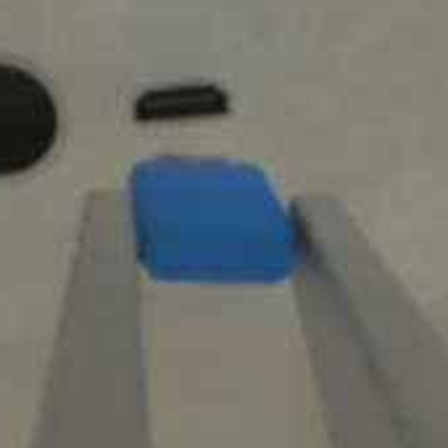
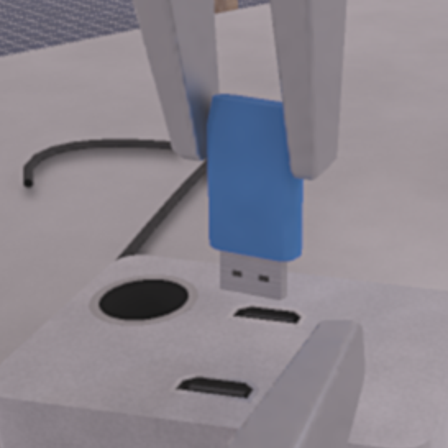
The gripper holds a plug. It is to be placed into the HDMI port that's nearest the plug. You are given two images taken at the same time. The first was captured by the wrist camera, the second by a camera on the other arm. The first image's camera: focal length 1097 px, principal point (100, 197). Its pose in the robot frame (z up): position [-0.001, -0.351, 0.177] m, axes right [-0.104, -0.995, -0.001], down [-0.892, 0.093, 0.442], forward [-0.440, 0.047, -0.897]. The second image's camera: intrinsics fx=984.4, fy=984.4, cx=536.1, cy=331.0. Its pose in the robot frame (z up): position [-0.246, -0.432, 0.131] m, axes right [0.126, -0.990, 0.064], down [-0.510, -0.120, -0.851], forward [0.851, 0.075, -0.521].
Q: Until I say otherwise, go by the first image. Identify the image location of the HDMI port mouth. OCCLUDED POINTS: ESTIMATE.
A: (180, 103)
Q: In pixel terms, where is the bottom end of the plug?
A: (191, 168)
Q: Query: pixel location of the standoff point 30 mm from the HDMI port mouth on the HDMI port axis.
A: (195, 186)
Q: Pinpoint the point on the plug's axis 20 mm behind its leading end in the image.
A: (203, 207)
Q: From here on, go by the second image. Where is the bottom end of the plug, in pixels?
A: (255, 292)
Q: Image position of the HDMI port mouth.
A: (268, 314)
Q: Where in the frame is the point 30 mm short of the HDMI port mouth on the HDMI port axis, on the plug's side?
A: (257, 190)
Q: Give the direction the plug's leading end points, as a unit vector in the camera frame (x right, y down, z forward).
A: [-0.10, 0.92, 0.37]
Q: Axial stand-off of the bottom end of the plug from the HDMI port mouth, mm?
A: 9.6 mm
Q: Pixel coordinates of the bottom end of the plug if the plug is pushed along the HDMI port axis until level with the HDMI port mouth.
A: (259, 330)
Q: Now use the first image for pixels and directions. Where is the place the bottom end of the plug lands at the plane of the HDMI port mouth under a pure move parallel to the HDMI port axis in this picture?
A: (186, 143)
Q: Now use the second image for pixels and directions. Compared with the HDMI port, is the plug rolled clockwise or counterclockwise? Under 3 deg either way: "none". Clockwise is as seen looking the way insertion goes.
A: Clockwise
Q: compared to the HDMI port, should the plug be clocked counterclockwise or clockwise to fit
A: counterclockwise
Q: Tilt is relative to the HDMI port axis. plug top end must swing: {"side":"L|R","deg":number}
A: {"side":"L","deg":5}
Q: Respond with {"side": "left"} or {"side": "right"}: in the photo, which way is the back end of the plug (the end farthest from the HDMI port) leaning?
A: {"side": "right"}
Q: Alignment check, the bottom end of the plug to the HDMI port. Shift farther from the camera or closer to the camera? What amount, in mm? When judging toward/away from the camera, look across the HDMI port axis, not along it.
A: 6.6 mm farther
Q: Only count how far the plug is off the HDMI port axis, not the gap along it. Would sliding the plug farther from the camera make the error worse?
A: No
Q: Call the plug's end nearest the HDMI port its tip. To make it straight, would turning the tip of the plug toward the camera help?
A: No
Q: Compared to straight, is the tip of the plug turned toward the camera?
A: Yes
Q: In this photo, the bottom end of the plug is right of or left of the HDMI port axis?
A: Left
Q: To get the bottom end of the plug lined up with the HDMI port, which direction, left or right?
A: Right
